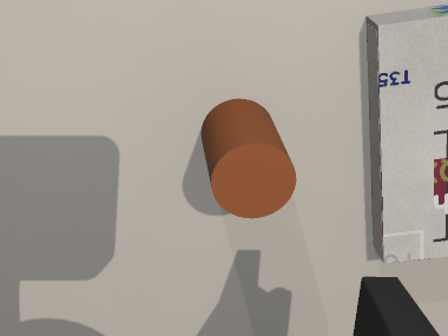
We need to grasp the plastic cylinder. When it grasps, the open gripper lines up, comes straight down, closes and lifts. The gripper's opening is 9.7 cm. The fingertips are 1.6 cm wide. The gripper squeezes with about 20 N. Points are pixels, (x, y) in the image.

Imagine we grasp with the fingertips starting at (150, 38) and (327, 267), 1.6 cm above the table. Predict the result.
It's held firmly, and lifts cleanly.
